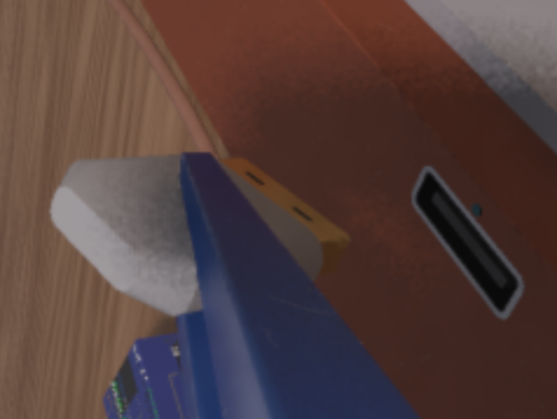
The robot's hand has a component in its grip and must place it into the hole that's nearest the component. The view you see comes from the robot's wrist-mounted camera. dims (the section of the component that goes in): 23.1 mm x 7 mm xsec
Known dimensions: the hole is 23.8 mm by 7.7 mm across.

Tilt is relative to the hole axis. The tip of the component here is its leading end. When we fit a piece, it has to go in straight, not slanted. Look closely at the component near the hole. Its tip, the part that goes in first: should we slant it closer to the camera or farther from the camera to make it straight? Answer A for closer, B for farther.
A
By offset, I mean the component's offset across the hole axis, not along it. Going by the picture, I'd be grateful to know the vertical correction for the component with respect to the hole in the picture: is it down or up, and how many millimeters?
Down, 7 mm
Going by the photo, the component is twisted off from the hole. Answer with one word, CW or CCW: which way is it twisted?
CCW
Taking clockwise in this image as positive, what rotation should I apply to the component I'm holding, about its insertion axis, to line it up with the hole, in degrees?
+11°
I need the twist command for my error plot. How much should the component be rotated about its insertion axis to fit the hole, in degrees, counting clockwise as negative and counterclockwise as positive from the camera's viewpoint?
-11°
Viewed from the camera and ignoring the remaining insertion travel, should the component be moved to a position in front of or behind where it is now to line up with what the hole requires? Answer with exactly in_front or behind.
in_front
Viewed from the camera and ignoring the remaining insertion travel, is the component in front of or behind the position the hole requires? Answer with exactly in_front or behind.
behind
